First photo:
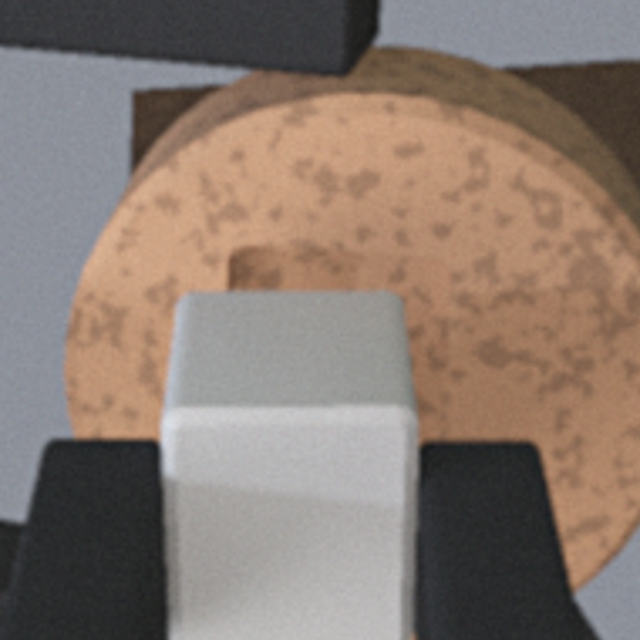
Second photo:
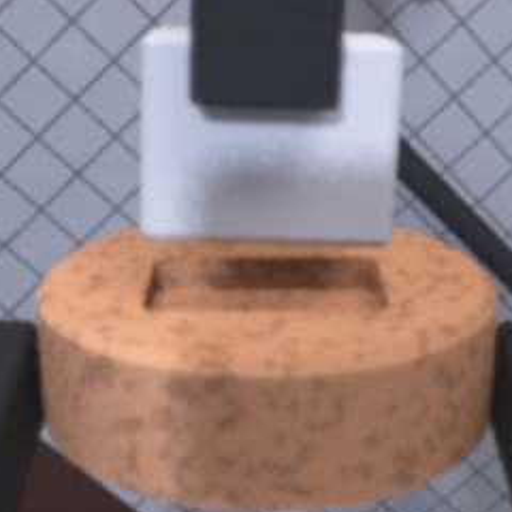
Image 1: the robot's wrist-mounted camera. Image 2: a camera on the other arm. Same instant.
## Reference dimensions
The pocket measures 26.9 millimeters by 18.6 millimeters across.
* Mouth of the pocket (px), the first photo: (333,398)
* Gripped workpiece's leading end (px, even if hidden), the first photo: (291,431)
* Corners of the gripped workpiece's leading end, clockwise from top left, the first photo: (188,297), (392,296), (386,556), (197,556)
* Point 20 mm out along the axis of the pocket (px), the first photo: (313,511)
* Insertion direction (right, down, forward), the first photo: [0.11, -0.45, 0.89]
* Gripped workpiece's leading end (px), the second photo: (264,229)
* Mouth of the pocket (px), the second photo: (266,282)
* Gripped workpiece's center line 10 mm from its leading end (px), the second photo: (267,137)
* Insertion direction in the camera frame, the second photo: [0.00, 0.94, 0.34]
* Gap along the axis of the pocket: 7.3 mm
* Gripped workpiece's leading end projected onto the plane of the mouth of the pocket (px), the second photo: (264,291)
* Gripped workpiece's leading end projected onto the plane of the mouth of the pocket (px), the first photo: (299,393)

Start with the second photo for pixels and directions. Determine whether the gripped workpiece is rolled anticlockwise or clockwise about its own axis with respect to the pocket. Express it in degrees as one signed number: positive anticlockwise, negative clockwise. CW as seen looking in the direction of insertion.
2

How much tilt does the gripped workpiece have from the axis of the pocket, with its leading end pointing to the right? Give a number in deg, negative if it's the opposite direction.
-2

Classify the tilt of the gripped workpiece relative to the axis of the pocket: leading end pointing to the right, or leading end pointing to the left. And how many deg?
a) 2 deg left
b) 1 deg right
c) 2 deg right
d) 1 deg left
a

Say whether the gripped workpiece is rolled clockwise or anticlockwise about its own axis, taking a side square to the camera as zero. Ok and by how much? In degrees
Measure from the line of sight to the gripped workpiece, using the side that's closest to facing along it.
Anticlockwise, 2 deg

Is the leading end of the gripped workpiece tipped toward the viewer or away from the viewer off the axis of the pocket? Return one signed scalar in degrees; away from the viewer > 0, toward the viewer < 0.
-5

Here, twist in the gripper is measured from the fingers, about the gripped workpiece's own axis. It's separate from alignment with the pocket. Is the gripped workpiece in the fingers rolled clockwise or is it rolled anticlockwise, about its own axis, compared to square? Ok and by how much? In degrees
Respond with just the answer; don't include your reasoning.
0 deg

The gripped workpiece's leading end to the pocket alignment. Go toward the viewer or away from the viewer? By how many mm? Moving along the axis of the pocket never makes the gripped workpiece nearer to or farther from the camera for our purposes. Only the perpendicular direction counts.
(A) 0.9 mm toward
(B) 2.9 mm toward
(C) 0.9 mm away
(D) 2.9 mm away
D

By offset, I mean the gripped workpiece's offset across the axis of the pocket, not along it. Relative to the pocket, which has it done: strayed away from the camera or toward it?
toward

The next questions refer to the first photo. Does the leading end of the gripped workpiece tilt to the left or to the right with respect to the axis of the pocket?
Left

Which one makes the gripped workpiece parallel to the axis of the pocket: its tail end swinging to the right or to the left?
Left
